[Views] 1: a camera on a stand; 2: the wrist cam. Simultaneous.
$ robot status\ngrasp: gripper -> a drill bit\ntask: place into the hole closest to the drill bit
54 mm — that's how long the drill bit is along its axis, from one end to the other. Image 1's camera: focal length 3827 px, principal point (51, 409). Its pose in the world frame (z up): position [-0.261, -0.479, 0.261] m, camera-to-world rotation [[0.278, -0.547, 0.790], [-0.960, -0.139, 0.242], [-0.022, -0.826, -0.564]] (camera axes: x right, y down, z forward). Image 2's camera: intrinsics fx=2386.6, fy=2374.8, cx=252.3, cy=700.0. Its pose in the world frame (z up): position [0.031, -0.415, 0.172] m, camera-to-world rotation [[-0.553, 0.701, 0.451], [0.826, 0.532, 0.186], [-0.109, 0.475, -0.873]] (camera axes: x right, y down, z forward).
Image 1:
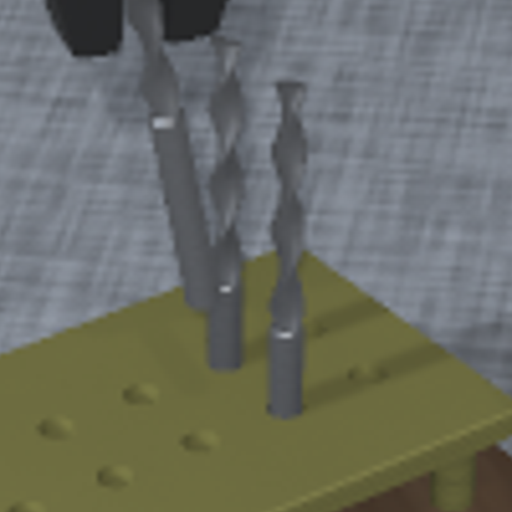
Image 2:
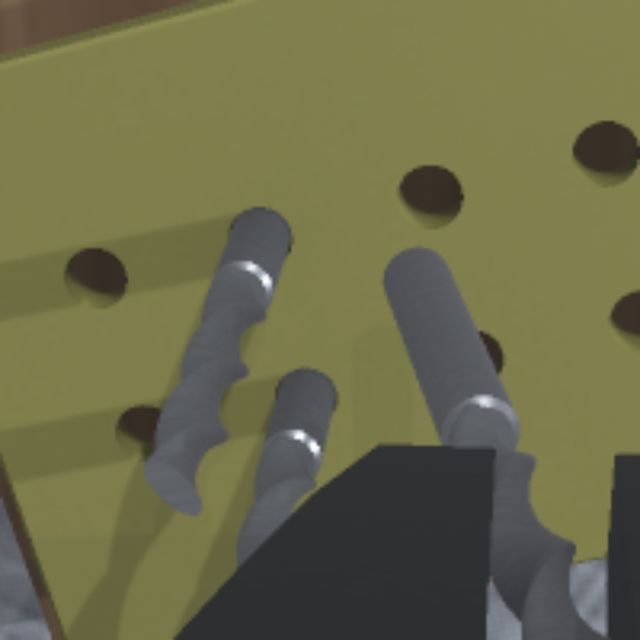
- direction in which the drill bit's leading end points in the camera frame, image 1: [0.19, 0.77, 0.61]
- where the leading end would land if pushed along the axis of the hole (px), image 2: (430, 184)
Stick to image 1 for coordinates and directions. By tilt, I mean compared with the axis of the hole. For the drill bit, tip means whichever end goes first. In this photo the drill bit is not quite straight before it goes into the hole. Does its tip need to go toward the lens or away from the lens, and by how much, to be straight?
Toward the lens, 4.0°
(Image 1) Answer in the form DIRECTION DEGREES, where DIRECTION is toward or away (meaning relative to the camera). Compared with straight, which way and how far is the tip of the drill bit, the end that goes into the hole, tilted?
away 4.0
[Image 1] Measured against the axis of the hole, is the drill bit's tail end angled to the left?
yes
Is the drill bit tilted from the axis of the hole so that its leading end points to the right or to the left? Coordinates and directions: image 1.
right
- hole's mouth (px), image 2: (430, 197)
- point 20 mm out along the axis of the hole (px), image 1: (201, 287)
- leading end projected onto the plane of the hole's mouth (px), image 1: (204, 446)
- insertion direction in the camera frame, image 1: [0.02, 0.83, 0.56]
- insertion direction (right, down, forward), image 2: [0.11, -0.48, 0.87]
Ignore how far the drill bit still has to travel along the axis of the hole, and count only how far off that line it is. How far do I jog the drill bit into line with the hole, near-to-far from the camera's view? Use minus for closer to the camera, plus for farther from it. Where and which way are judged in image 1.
+0.8 mm
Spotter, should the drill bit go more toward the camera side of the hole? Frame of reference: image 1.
No
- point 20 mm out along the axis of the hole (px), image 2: (414, 299)
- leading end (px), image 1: (204, 301)
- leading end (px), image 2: (415, 277)
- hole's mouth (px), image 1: (201, 442)
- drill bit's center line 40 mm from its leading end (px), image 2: (538, 572)
